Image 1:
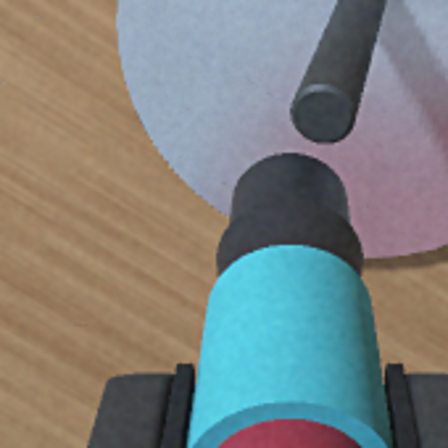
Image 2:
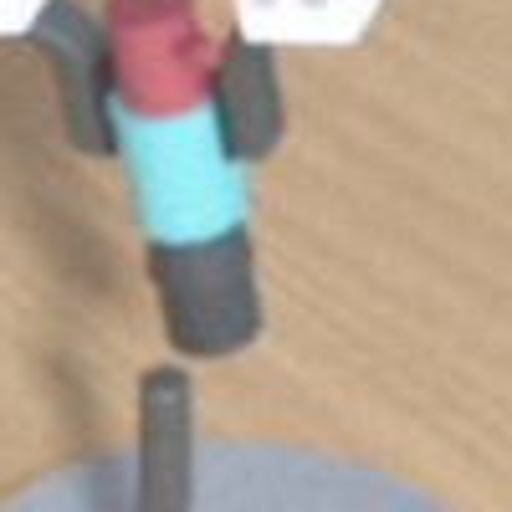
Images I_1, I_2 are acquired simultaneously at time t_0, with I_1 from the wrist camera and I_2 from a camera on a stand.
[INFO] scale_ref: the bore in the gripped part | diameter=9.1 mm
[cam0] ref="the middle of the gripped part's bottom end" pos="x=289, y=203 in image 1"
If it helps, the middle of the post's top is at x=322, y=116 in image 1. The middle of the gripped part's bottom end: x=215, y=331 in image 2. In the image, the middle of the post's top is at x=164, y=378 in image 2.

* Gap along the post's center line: 1.6 mm
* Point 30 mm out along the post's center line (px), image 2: x=164, y=225
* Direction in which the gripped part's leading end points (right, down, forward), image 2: [0.21, 0.82, 0.53]
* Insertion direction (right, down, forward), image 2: [0.03, 0.80, 0.59]
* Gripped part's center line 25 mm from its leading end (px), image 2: x=188, y=202

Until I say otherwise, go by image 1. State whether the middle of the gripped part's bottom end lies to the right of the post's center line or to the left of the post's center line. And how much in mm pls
0.2 mm left

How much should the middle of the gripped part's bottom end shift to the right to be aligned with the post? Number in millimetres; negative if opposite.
0.2

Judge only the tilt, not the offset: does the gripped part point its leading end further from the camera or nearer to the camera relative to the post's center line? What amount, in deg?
4° further

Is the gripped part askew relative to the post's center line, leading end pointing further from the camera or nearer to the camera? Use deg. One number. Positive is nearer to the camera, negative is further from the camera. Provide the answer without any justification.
-4
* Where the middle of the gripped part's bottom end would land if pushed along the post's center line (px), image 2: x=214, y=338
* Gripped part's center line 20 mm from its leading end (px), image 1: x=289, y=295

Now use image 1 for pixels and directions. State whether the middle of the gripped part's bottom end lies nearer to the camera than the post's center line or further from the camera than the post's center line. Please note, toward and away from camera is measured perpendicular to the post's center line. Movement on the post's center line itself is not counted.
Further

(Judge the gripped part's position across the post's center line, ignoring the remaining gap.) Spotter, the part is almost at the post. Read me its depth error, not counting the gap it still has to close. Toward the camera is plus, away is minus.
-13.3 mm
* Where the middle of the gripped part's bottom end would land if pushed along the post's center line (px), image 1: x=291, y=197
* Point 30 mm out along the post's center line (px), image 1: x=276, y=247

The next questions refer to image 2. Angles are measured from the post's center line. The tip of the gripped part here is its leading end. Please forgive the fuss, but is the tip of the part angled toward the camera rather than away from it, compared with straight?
Yes

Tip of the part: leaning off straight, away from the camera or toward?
Toward
